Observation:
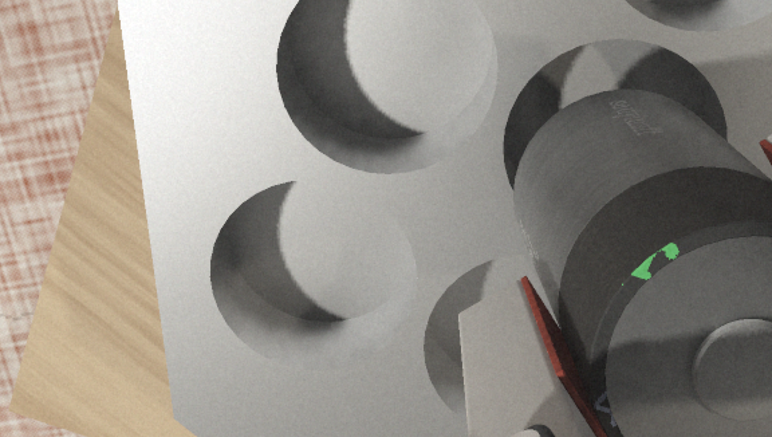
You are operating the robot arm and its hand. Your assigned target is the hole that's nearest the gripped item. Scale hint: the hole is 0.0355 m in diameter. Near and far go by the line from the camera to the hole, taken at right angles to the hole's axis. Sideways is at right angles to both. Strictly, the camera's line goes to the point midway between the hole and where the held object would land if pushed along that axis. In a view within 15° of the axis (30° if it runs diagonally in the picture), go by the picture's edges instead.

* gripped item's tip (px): (619,192)
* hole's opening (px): (614,146)
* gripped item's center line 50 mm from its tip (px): (714,325)
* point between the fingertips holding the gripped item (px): (681,278)
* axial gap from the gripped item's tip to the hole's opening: 8.8 mm
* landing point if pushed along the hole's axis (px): (611,173)
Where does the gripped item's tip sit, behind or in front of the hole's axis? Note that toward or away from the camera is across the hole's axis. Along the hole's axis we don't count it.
behind
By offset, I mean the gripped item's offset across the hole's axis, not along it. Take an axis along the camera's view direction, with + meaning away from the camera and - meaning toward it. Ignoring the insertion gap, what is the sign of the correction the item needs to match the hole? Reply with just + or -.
-
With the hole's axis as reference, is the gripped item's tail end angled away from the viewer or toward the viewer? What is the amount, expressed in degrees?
toward, 1 deg
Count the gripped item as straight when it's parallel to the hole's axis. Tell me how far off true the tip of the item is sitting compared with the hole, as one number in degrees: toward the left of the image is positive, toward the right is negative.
5°
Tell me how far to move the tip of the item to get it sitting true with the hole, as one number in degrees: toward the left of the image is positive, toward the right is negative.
-5°
